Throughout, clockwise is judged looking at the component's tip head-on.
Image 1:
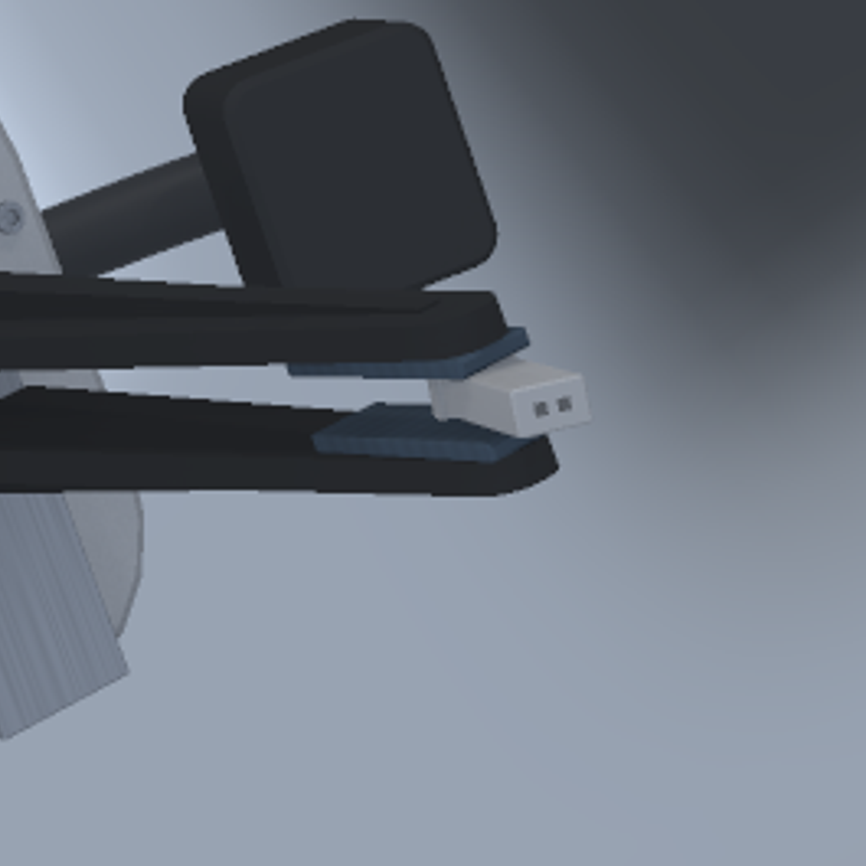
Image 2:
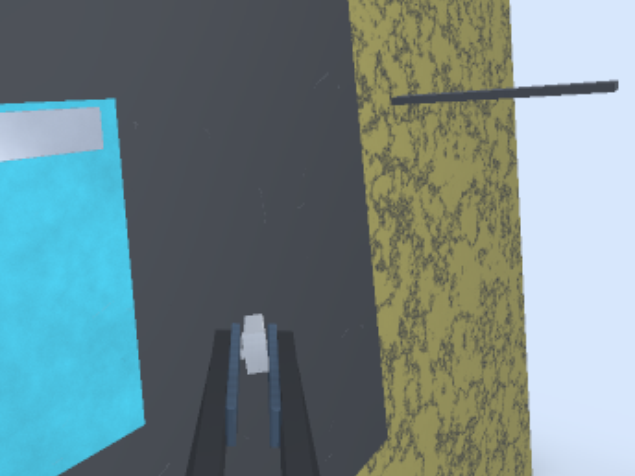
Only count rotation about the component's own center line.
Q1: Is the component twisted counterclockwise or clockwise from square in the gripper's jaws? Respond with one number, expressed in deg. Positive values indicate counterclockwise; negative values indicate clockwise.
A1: -9

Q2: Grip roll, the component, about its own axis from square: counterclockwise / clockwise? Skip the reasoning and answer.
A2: clockwise
